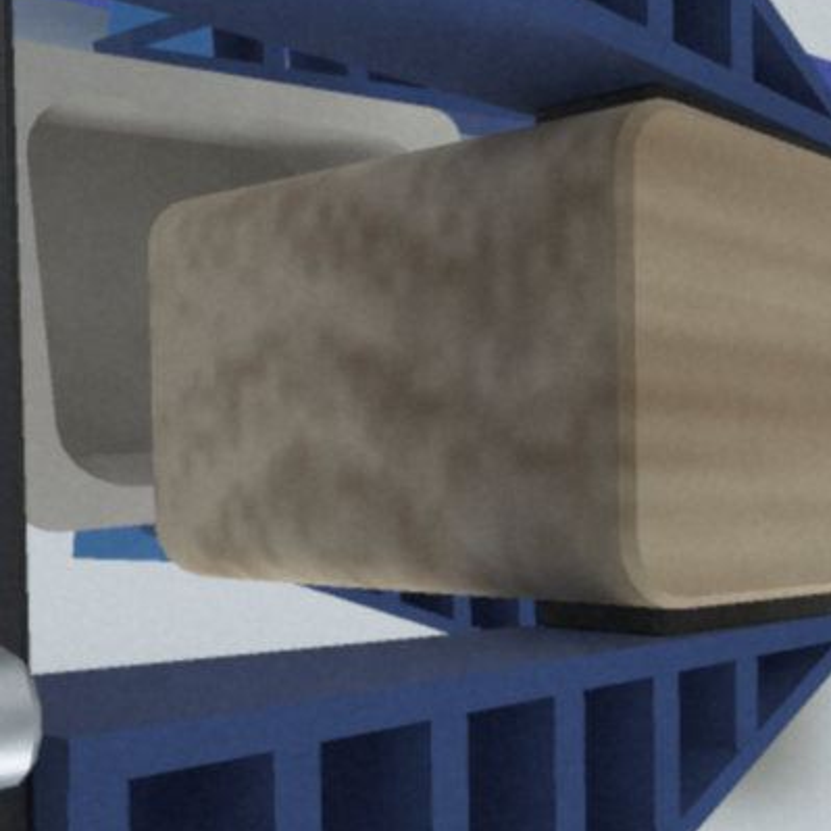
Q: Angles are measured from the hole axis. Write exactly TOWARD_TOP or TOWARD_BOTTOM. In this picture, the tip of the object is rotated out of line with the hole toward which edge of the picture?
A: TOWARD_BOTTOM

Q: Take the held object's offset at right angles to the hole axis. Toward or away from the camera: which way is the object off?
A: Away from the camera

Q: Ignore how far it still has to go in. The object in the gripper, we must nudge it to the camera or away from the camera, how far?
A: To the camera, 2 mm.

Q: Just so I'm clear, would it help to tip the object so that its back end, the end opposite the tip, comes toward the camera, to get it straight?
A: Yes

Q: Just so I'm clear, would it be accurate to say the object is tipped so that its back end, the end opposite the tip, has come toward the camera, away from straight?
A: No

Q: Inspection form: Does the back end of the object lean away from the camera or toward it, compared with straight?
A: The back end leans 5° away from the camera.

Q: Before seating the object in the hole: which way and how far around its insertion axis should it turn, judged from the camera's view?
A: counterclockwise 6°

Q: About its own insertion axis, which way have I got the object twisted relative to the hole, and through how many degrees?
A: Clockwise, through 6 degrees.

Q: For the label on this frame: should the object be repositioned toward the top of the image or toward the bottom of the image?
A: Top

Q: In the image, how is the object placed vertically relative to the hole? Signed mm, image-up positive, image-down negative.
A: -9 mm

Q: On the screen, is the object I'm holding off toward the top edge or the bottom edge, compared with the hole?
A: bottom
